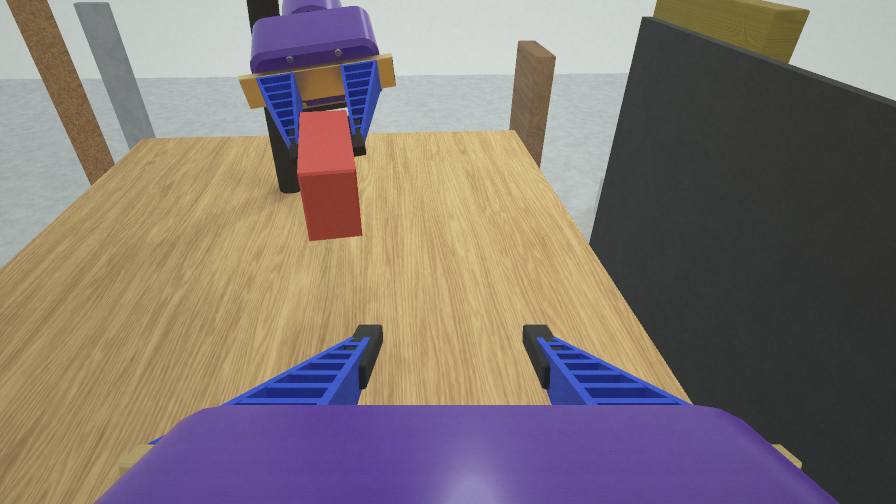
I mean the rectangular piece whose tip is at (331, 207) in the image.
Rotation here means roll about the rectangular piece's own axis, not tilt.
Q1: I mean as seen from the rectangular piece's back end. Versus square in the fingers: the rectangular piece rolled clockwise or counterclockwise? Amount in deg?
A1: Counterclockwise, 7°
